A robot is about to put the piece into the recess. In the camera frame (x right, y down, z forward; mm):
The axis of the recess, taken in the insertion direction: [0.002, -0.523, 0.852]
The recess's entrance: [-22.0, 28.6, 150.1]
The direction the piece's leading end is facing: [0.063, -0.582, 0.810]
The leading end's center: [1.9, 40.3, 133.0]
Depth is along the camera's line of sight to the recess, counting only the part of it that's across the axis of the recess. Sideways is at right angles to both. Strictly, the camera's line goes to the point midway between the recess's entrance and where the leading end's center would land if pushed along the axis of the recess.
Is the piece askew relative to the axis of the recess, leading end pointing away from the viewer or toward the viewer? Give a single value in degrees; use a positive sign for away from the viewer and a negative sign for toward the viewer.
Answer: -4
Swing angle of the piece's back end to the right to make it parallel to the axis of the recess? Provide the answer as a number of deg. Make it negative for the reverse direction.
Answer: 3
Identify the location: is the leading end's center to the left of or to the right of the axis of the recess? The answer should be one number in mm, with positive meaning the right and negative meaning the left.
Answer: 23.9
